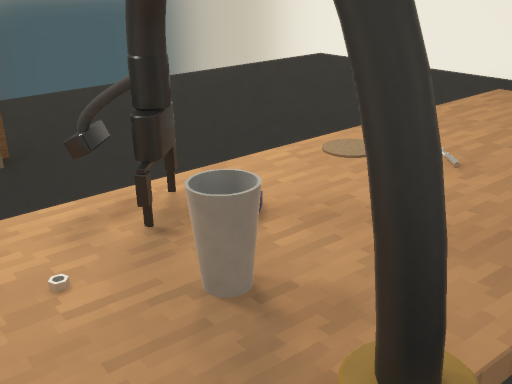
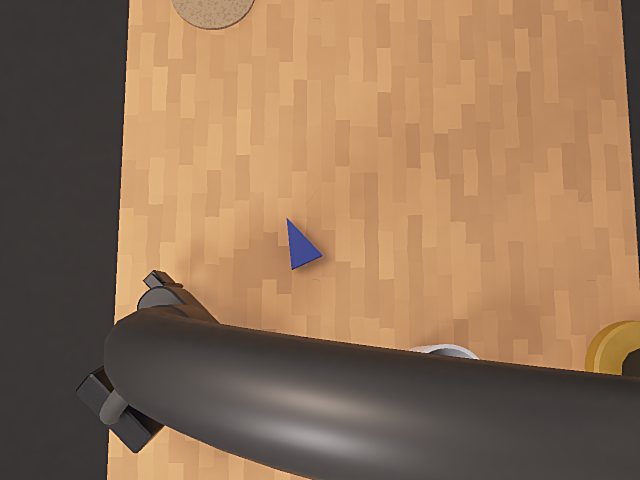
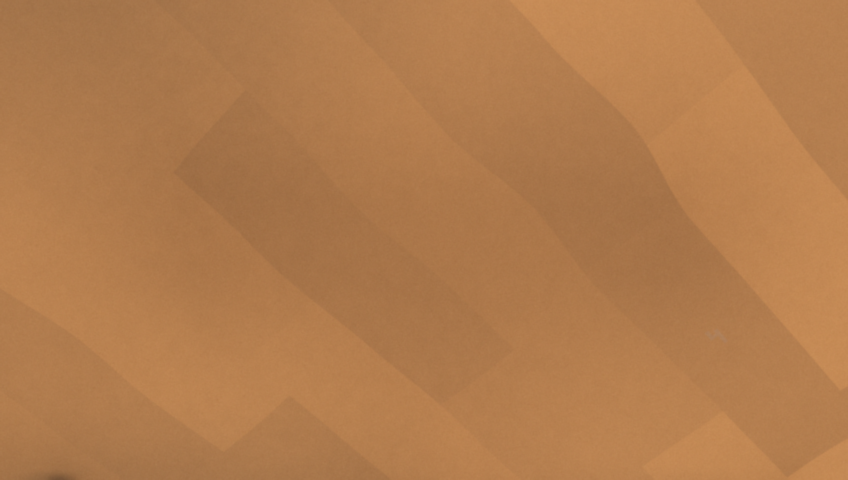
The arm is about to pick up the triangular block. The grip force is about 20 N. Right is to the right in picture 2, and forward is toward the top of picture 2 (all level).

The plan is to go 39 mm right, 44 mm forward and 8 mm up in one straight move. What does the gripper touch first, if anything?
Nothing
